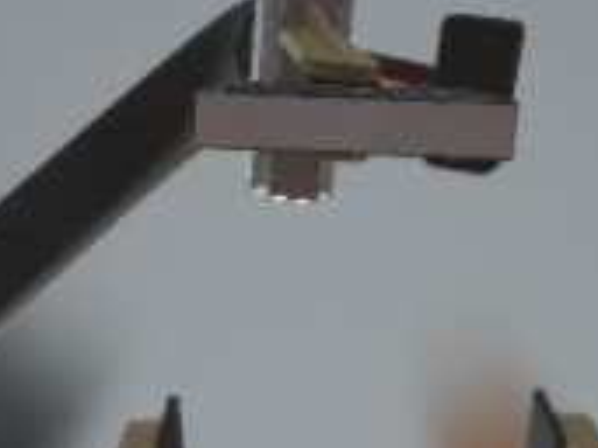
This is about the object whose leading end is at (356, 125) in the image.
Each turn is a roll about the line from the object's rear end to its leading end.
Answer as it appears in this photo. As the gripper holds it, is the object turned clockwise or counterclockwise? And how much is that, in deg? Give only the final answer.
Counterclockwise, 4°
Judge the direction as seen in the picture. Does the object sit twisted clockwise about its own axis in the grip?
No
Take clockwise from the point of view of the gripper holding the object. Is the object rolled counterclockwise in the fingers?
No
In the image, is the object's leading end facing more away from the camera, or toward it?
Toward
